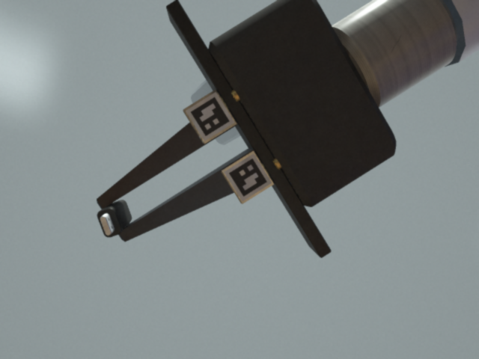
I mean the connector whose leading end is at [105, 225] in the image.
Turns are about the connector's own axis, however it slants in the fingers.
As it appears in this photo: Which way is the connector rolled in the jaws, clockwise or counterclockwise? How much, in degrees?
clockwise, 13°
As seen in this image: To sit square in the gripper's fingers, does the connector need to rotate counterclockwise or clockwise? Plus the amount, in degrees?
counterclockwise, 13°
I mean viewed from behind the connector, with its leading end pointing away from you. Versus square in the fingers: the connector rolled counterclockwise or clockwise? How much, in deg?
counterclockwise, 13°
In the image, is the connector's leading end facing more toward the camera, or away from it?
toward
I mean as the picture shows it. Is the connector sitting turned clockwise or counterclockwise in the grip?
clockwise
